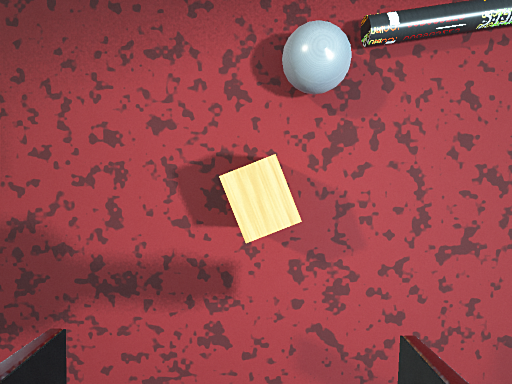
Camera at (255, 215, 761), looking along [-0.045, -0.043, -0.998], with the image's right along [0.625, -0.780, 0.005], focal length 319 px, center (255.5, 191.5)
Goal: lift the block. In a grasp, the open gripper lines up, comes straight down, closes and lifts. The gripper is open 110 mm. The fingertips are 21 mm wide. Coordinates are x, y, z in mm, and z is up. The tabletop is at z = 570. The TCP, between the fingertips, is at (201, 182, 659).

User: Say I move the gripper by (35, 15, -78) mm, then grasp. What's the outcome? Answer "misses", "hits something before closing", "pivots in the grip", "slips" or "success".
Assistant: success

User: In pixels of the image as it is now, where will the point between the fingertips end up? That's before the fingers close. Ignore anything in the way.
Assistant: (259, 218)
